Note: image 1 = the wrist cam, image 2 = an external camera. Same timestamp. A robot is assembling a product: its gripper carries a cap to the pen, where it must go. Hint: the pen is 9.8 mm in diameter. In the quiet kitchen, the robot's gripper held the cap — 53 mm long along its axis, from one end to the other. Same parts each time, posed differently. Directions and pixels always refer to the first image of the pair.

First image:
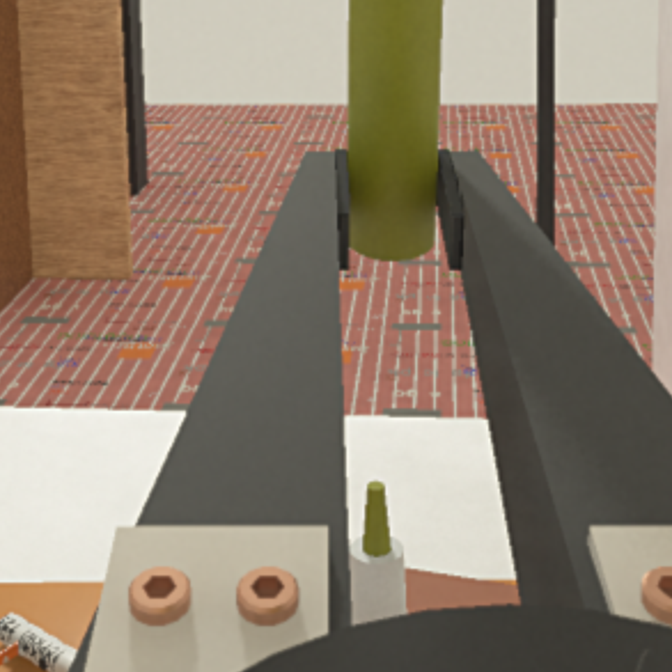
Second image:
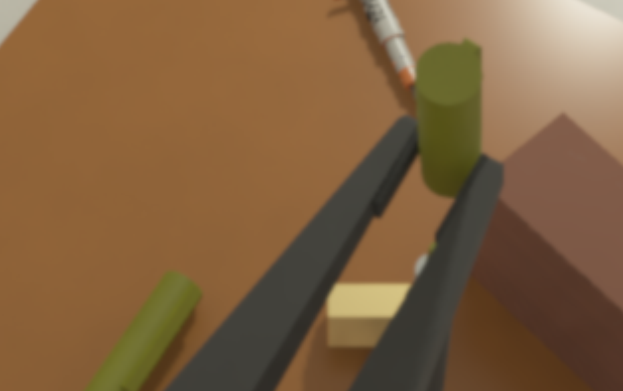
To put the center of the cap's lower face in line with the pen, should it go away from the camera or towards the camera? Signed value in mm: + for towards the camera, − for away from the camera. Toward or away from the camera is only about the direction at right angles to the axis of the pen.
-2

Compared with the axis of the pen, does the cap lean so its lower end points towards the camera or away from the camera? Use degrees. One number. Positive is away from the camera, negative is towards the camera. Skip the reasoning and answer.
10

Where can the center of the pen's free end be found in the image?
(375, 485)

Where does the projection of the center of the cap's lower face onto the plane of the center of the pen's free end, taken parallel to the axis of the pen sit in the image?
(394, 492)

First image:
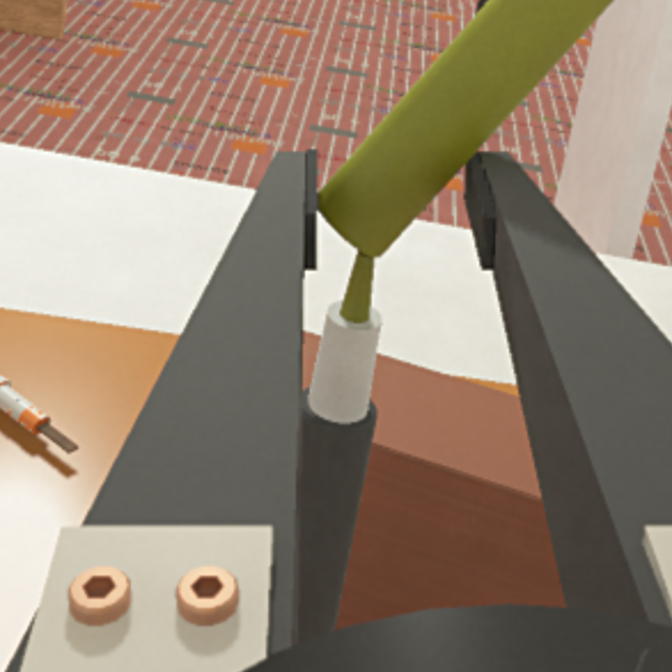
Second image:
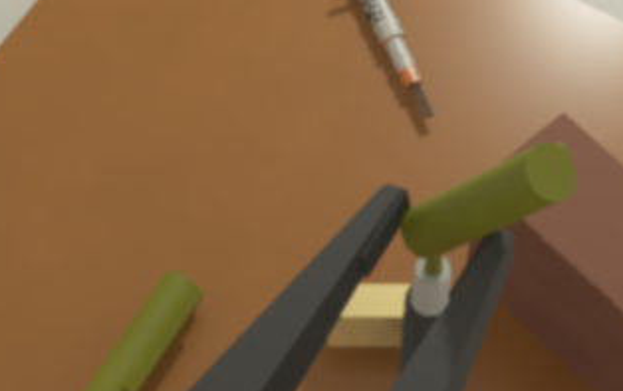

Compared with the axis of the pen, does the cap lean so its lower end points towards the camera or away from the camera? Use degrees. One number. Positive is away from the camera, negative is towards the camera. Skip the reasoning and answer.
-10

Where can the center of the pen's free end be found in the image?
(366, 252)

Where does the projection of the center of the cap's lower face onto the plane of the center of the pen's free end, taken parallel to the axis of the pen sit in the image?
(342, 248)

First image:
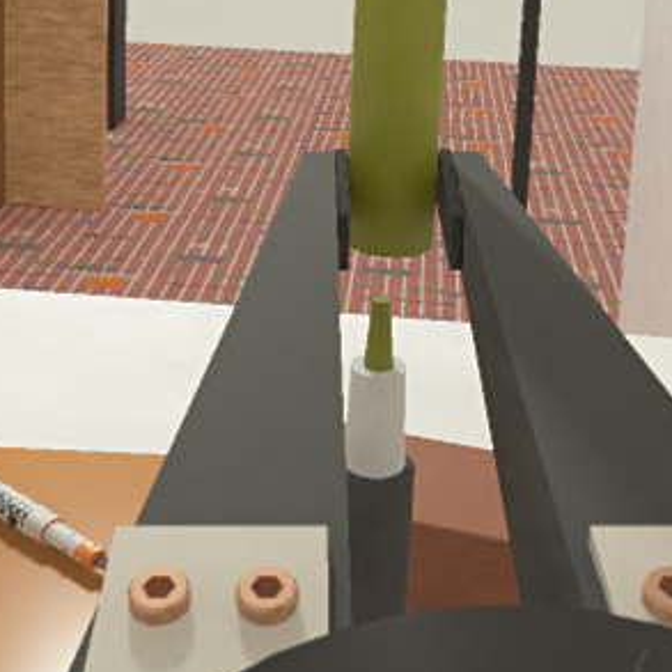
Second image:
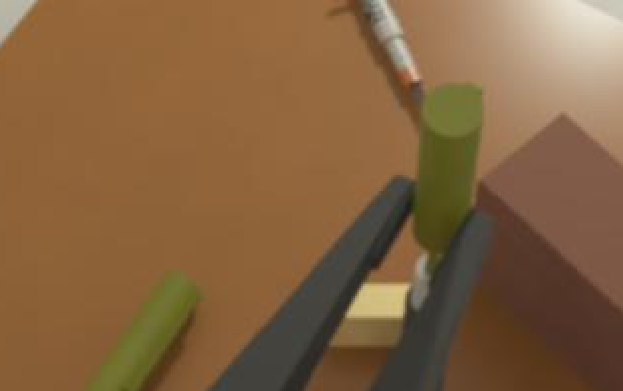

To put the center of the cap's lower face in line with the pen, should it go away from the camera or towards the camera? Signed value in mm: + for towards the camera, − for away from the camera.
0

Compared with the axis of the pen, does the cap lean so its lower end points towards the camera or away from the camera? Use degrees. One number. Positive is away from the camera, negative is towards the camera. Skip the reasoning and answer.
0

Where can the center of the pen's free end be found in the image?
(381, 299)

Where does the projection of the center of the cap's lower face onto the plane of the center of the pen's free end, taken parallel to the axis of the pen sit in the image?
(386, 299)

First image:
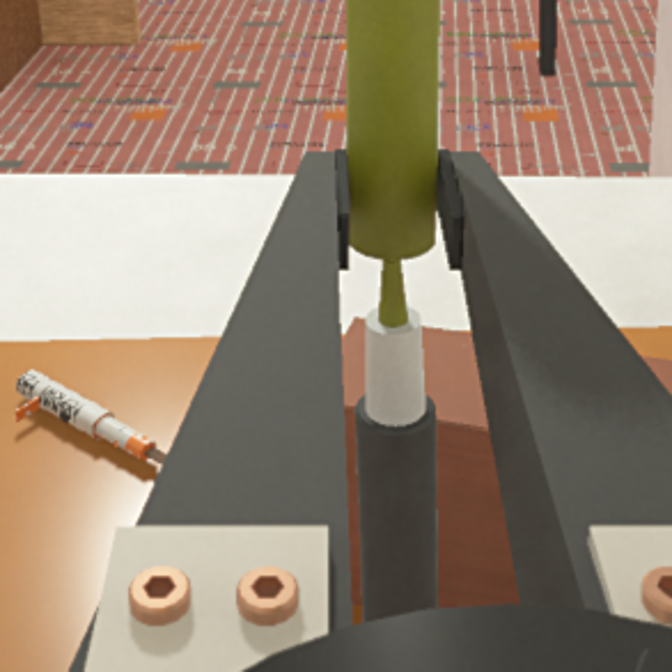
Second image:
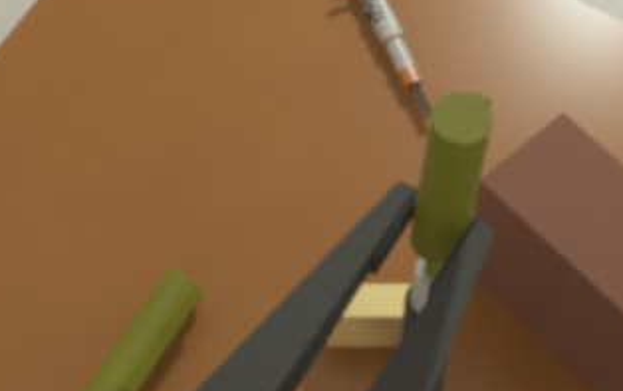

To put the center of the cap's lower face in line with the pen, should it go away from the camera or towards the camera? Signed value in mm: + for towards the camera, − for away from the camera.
1

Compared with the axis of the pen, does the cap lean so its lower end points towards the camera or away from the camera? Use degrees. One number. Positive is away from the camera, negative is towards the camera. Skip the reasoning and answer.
-3

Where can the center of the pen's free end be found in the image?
(391, 257)

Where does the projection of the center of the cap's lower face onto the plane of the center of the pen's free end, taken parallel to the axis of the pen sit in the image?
(391, 255)

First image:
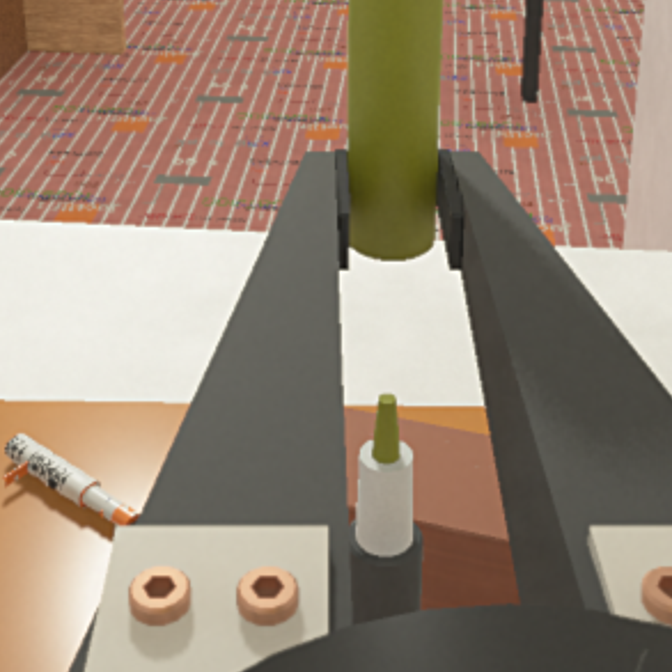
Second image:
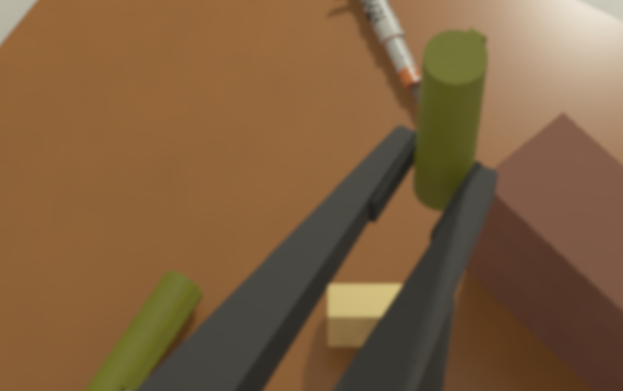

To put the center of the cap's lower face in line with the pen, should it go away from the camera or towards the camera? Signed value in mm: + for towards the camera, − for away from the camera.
0

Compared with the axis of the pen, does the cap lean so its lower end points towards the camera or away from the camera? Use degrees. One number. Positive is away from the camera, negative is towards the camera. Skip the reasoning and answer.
0

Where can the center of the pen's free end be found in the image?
(387, 398)

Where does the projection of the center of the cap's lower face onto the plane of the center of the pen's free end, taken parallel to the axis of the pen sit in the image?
(387, 398)
